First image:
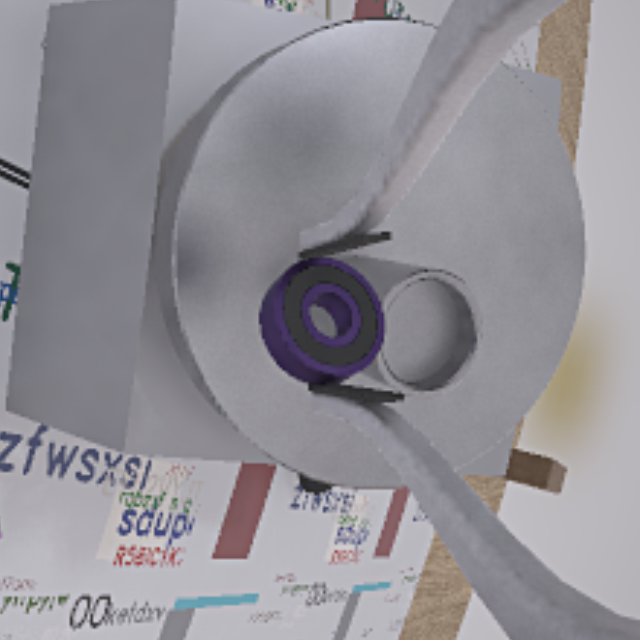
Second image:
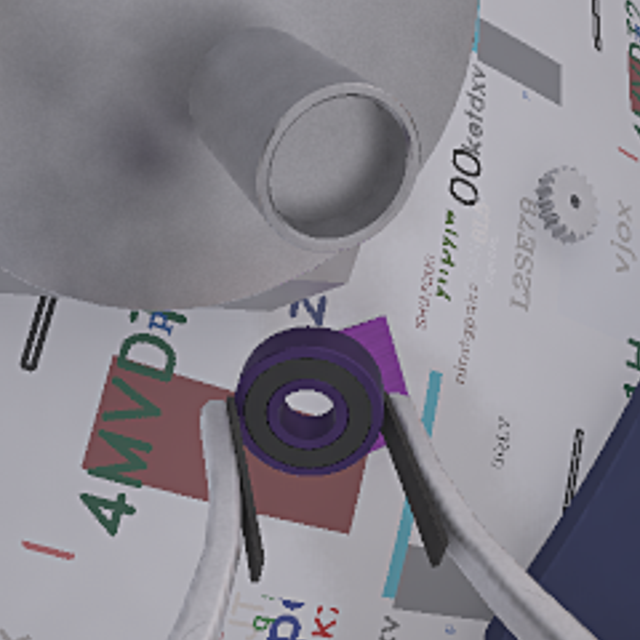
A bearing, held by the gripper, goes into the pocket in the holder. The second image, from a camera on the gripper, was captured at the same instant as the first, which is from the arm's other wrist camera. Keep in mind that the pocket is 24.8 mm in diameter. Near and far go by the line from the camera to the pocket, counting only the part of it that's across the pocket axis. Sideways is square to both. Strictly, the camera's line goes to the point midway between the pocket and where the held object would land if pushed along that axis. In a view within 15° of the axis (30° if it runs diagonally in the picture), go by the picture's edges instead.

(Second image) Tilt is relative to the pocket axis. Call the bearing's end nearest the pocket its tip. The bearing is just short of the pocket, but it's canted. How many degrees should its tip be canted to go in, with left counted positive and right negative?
+16°
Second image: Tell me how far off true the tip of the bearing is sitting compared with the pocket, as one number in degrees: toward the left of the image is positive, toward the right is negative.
-16°
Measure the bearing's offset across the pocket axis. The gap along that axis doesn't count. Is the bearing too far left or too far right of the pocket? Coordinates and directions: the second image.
left
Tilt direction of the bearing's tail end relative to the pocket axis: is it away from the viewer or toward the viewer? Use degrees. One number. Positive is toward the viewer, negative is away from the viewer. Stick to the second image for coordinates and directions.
+23
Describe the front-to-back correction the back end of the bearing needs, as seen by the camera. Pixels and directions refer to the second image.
Leaning away from the camera
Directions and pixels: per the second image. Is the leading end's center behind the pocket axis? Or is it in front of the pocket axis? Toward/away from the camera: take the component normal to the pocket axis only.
behind
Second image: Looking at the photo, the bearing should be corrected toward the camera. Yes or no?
Yes
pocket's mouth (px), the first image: (430, 334)
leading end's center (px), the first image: (315, 327)
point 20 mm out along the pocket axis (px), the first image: (477, 350)
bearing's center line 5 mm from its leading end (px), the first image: (326, 318)
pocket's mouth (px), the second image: (342, 171)
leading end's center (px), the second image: (311, 392)
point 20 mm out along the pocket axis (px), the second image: (402, 225)
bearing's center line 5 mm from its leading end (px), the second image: (308, 407)
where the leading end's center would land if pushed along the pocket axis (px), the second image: (285, 350)
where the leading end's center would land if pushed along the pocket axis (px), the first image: (293, 318)
